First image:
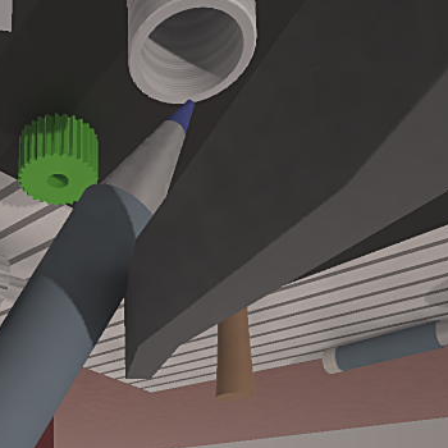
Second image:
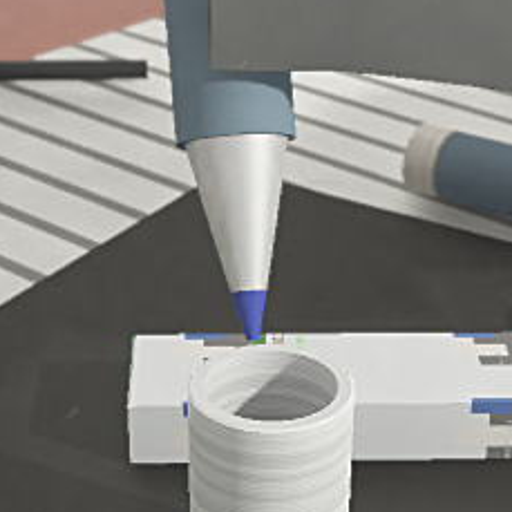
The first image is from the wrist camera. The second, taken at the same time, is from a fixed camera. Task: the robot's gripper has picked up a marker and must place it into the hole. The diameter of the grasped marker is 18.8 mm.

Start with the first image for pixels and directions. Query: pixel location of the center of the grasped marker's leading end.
[190, 103]
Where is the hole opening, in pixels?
[190, 56]
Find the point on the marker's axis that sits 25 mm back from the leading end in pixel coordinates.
[134, 195]
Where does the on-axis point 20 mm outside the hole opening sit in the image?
[193, 140]
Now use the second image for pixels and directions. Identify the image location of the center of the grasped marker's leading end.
[252, 340]
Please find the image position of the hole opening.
[271, 384]
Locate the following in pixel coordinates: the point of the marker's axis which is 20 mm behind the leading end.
[242, 211]
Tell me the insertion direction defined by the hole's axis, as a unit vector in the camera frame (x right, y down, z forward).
[-0.03, 0.85, 0.53]
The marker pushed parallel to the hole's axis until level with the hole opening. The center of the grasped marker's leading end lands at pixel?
[252, 387]
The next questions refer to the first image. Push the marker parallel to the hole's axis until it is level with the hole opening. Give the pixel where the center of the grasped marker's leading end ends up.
[189, 68]
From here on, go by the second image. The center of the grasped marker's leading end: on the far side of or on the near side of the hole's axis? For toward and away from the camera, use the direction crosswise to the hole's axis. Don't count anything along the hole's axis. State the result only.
near side
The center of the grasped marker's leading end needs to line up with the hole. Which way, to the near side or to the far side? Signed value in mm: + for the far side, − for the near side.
0.9
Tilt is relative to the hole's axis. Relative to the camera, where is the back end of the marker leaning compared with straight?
Away from the camera
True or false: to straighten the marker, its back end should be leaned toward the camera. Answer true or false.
true
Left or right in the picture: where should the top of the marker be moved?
Right
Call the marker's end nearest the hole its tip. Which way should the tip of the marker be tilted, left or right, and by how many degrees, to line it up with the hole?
Left, 5 degrees
